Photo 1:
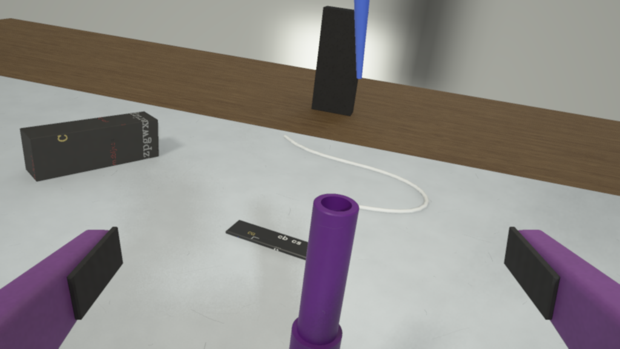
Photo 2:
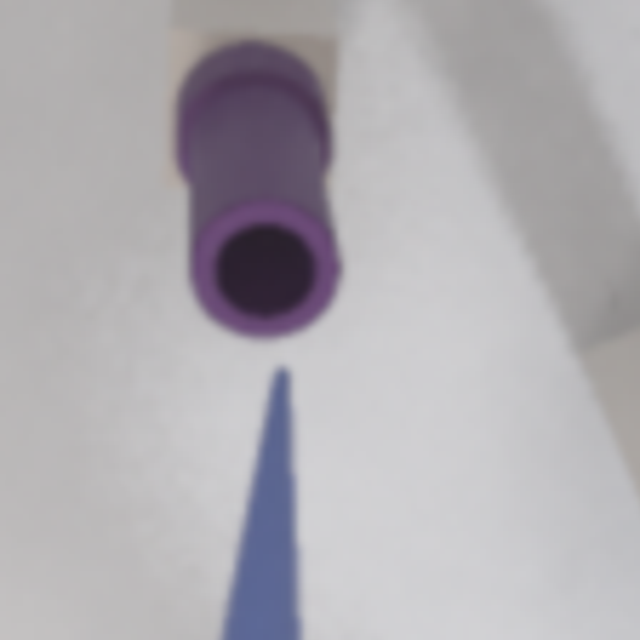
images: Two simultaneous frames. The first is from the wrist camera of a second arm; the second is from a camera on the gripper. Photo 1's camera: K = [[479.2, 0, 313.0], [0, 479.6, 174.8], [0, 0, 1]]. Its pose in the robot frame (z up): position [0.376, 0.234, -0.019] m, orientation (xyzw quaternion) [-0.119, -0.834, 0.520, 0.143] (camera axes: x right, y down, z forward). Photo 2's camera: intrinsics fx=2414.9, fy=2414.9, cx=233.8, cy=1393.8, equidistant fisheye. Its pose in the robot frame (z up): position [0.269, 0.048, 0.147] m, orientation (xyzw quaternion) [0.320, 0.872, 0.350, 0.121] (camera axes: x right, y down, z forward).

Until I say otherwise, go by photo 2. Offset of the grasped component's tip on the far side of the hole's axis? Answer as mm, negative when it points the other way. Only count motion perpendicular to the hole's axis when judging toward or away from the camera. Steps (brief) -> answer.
Photo 2: tip at (282, 374), hole at (265, 271)
Photo 1: tip at (359, 77), hole at (336, 203)
Let g be the gap along the axis, d the offset away from photo 2's camera, and s the offset to the right in photo 2
s ≈ 0.7 mm
In photo 2 it looks 9.1 mm out along the axis: 0.29 g + 0.96 d = 9.1
In photo 1 it looks 38.7 mm out along the axis: 0.89 g - 0.46 d - 0.06 s = 38.7
Solving: g = 41.9 mm, d = -3.2 mm
Answer: -3.2

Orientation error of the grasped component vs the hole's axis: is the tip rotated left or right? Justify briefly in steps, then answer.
Tip at (282, 374)
30 mm back along its center line: (265, 579)
If it were straight, that would be at (294, 504)
The difference has a component of 35.3 px left
At about 13.36 px/mm, that's 35.3 / 13.36 = 2.6 mm
Its rear end leans asin(2.6 / 30) = 5° that way, so its tip points right
Answer: right

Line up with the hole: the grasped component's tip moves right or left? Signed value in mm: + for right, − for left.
-0.7

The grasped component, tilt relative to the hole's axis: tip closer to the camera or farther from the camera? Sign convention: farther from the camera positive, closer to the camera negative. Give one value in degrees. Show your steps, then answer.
If it were straight, the grasped component would be seen about 19° from end-on
It's seen about 32° from end-on
Its rear end leans 32 - 19 = 13° farther from the camera, so its tip points closer to the camera
Answer: -13
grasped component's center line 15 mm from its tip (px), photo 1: (360, 28)
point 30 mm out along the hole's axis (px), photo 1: (349, 118)
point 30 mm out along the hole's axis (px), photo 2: (273, 364)
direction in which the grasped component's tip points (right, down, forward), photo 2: [0.06, -0.83, 0.56]
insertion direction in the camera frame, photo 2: [-0.01, -0.69, 0.73]
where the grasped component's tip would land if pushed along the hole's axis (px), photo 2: (269, 241)
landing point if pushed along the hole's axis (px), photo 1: (340, 200)

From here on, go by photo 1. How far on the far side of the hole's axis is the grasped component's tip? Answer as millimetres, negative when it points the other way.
3.1
